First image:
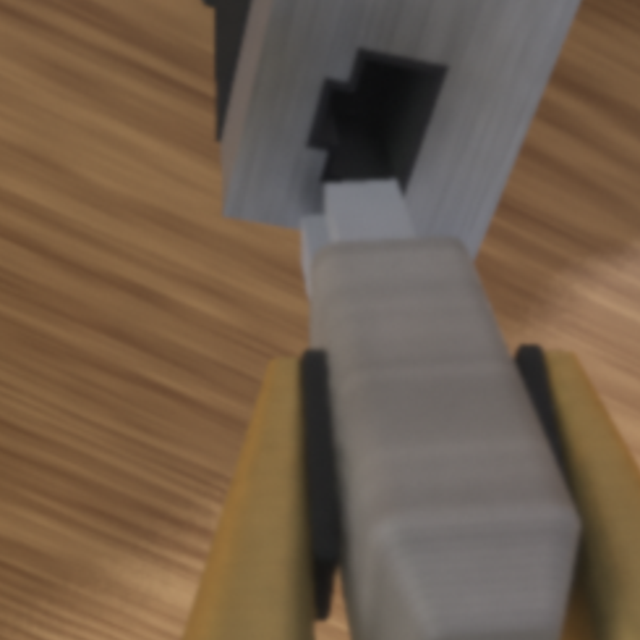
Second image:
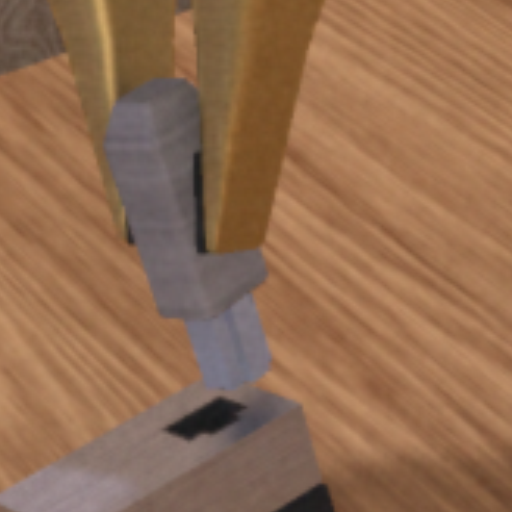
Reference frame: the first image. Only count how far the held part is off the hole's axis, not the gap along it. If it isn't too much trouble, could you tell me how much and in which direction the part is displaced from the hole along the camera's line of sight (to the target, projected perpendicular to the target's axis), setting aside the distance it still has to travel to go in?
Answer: 8.3 mm away from the camera
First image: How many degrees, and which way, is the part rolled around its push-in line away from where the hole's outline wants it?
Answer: 13.6° counterclockwise.
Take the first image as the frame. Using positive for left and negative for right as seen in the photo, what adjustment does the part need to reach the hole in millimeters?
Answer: -4.6 mm
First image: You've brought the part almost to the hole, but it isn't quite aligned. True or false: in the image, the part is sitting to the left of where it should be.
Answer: True
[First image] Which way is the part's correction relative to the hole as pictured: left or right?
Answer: Right
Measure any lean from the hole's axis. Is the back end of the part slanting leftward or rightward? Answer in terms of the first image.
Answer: It slants rightward.
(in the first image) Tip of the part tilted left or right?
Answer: Left
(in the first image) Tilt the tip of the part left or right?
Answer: Right
